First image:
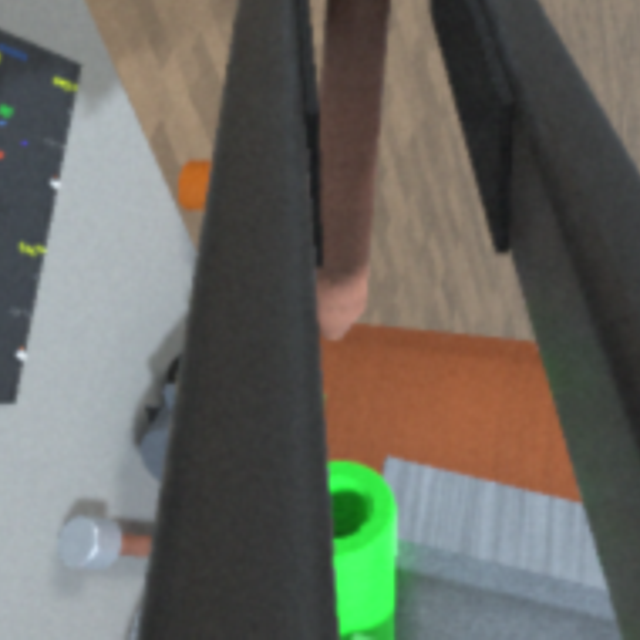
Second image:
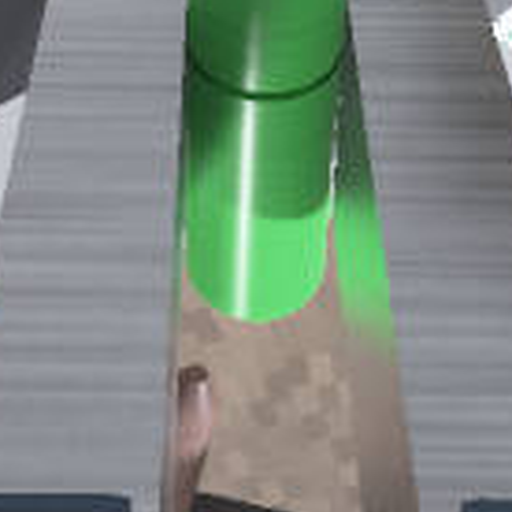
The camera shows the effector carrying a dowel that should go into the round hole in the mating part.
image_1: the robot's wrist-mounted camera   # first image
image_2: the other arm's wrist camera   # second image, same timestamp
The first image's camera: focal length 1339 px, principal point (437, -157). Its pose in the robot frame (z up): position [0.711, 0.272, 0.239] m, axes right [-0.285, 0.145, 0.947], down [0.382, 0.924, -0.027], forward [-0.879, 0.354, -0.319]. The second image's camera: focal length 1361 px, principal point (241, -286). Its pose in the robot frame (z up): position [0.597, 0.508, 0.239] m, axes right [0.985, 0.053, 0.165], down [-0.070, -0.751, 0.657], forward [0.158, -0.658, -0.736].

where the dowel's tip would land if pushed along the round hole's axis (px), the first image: (334, 466)
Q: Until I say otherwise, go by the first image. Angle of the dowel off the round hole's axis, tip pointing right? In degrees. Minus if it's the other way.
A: -5
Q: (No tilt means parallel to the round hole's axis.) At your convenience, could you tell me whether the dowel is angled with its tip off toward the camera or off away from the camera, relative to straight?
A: Toward
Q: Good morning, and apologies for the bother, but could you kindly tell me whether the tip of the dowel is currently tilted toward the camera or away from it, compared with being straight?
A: Toward
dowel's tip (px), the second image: (197, 373)
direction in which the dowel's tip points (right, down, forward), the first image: [-0.09, 0.97, 0.25]
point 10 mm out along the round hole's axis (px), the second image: (251, 328)
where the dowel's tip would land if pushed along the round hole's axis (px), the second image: (198, 249)
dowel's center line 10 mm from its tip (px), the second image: (179, 434)
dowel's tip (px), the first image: (332, 334)
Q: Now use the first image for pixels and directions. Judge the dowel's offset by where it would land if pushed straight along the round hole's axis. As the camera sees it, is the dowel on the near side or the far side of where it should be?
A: the far side
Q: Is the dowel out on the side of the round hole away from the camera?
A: Yes
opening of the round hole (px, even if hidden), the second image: (254, 261)
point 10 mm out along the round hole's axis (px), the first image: (335, 439)
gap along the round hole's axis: 19.3 mm
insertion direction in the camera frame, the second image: [0.02, -0.85, -0.52]
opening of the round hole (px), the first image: (336, 507)
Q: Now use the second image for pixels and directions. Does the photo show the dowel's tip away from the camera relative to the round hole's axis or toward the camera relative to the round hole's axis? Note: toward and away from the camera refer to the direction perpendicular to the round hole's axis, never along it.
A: away
